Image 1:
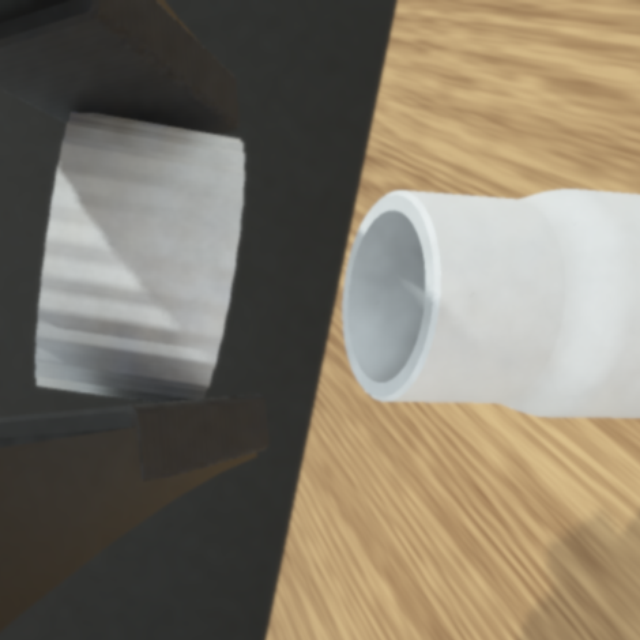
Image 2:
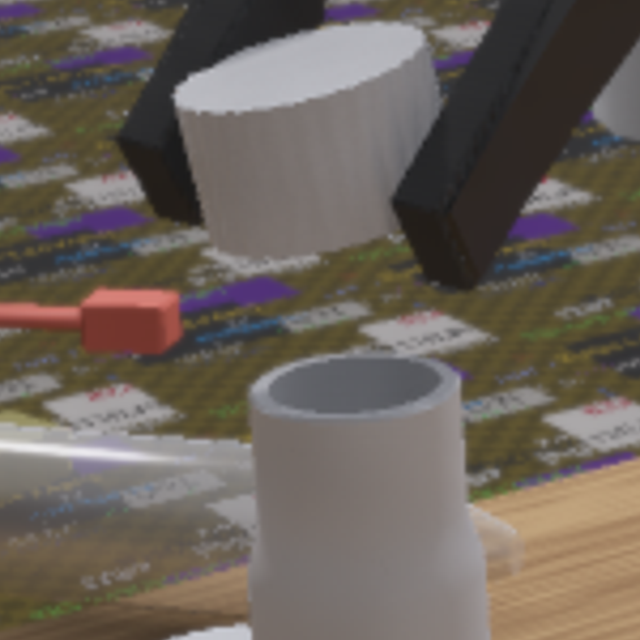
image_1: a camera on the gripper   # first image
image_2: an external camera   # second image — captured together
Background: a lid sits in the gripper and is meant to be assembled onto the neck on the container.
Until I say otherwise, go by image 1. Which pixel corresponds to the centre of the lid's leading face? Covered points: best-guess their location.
(215, 276)

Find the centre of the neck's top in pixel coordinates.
(382, 297)

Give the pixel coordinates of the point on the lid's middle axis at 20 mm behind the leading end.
(57, 251)

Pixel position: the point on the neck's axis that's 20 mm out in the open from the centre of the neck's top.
(239, 291)

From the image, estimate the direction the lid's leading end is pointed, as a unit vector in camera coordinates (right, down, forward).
[0.98, 0.14, 0.11]

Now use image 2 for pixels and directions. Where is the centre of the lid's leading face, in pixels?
(335, 210)

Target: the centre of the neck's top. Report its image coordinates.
(354, 384)

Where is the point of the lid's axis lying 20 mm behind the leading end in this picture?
(299, 66)

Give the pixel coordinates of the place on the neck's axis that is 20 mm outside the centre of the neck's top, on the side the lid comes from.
(344, 237)

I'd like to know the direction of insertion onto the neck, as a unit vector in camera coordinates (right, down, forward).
[0.06, 0.98, 0.19]

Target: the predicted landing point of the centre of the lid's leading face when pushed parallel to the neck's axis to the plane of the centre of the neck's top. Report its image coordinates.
(346, 381)

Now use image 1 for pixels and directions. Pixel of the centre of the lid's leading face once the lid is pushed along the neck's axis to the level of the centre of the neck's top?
(384, 285)

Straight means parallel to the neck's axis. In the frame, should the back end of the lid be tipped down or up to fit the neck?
down

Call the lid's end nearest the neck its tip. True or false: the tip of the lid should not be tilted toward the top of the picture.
False

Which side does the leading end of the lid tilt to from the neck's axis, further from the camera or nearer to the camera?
nearer

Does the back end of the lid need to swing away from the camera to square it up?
No
